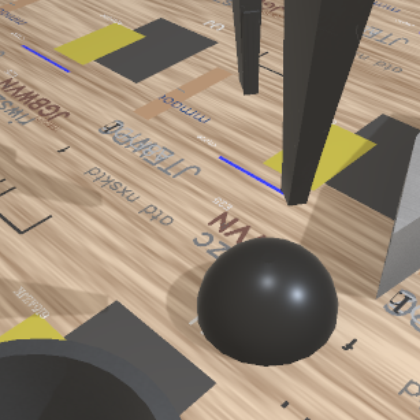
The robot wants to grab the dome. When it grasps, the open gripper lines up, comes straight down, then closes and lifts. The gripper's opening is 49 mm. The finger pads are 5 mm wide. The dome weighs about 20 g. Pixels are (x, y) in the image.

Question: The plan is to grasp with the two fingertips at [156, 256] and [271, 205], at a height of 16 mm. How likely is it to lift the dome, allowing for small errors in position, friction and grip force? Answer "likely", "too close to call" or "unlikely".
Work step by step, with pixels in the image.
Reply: Way in: clear.
Between the pads: nothing. They close 8 mm to the side of it.
Answer: unlikely
